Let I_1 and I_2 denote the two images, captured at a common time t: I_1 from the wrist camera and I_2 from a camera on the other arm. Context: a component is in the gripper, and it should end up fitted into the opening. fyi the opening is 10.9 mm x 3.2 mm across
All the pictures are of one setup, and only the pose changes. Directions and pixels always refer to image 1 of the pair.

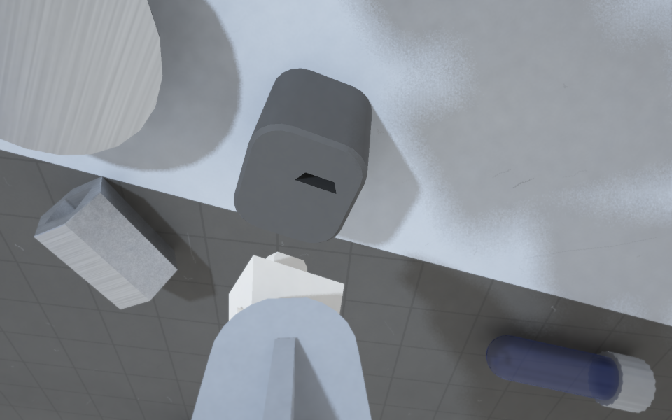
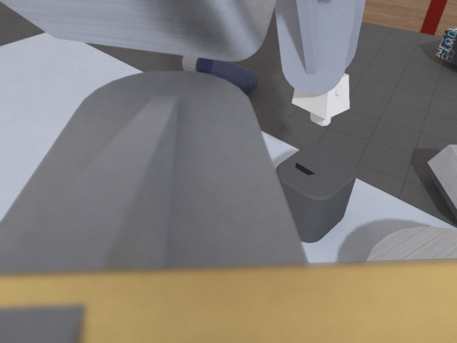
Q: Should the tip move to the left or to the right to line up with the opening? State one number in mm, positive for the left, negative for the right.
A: -3
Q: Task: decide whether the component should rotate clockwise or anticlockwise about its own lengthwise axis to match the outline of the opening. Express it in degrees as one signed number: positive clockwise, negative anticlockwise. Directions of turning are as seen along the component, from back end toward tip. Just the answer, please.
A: -9
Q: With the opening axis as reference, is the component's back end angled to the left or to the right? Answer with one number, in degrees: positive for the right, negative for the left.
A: 6
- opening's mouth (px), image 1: [317, 182]

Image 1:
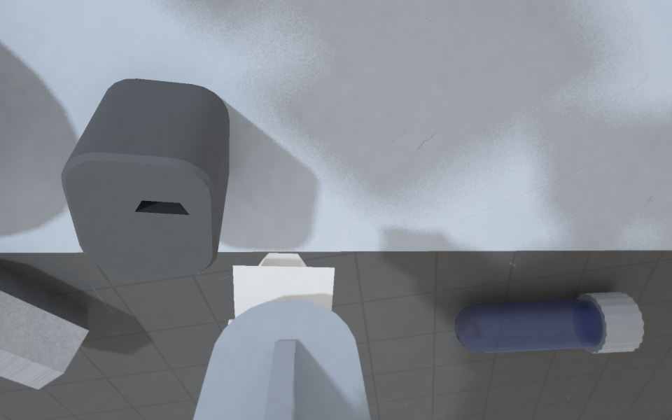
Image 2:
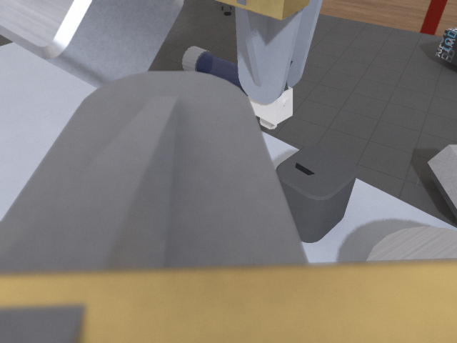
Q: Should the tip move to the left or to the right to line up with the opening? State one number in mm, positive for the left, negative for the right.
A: 25
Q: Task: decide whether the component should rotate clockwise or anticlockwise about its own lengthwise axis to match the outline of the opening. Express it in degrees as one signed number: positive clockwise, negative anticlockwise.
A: 2
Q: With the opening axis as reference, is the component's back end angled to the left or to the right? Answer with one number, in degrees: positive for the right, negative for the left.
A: 1
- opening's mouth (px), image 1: [161, 207]

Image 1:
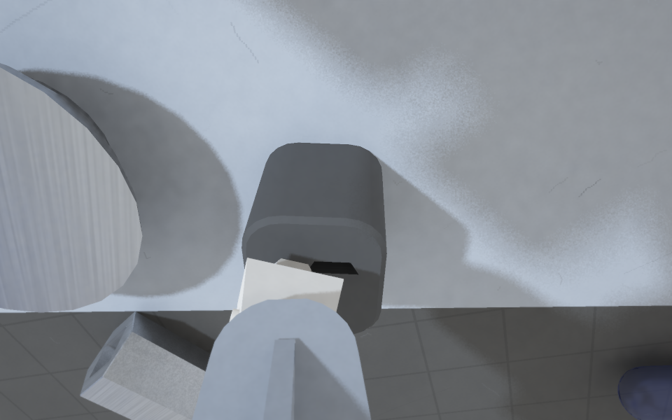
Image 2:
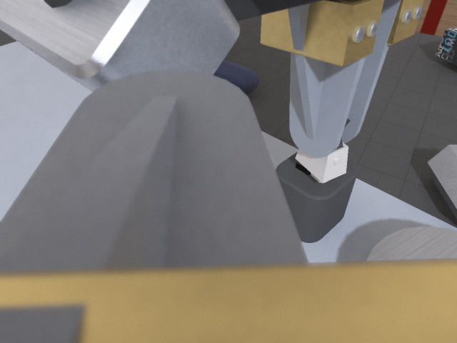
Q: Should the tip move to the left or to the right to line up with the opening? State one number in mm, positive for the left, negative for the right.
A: -8
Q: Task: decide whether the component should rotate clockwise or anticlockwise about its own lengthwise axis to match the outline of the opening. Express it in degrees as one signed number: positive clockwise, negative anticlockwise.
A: -14
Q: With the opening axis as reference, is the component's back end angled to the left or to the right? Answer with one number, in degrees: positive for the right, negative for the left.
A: 0
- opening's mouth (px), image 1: [332, 267]

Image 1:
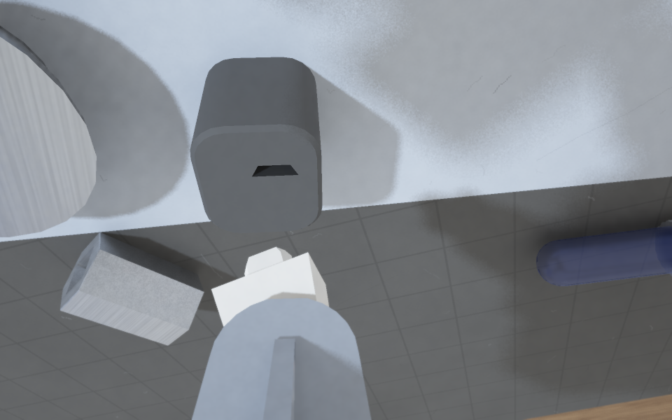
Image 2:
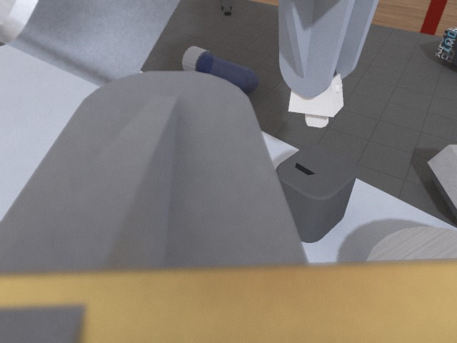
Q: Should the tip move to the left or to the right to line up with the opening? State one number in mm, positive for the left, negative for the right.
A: -2
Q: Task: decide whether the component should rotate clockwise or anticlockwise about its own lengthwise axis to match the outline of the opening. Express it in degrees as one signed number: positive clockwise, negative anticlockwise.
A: 15
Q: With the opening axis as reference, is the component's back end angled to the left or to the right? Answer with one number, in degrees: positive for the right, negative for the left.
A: 13
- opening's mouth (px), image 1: [274, 170]
